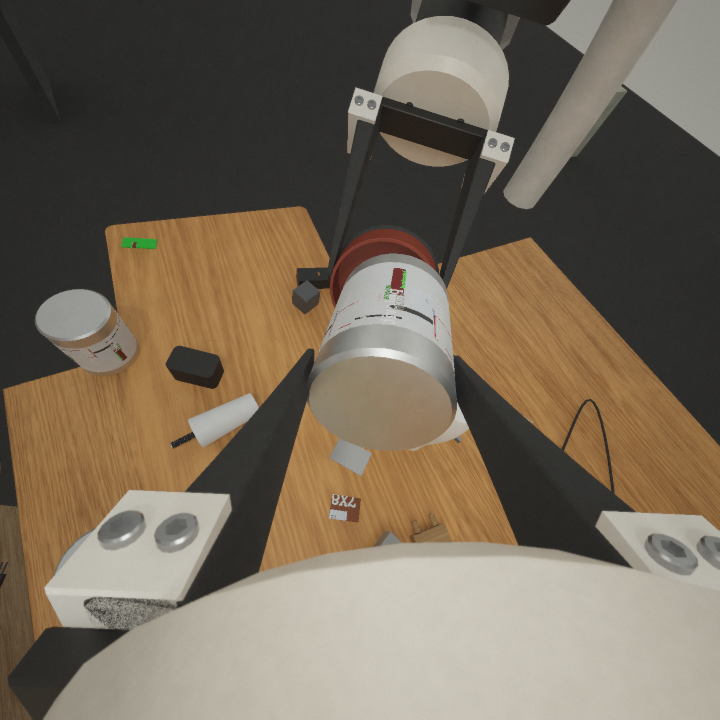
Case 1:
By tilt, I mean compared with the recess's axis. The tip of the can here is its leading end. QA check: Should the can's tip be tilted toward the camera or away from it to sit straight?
The tip should be tilted 5° away from the camera.

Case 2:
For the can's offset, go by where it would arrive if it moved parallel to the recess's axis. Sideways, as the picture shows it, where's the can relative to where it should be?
Too far right

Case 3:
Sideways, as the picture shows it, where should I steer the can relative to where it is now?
Further left

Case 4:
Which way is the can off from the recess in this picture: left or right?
right

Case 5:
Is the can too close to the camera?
Yes.
